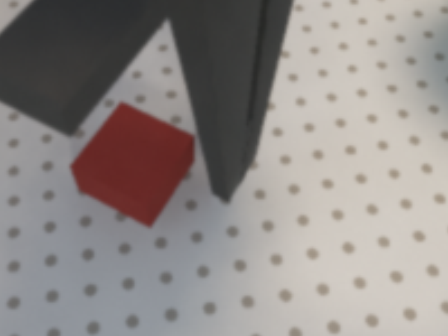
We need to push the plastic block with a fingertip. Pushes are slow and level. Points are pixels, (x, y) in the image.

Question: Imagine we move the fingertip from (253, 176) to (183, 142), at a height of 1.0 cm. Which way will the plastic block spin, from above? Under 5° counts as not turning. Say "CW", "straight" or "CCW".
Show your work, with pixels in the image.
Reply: In the image, it goes mostly left.
The center of mass is at (135, 163). Projected to the push's height, it's at (134, 159).
The push's line passes above the center of mass.
Pushing left, above the center of mass, turns it counterclockwise.
Answer: CCW
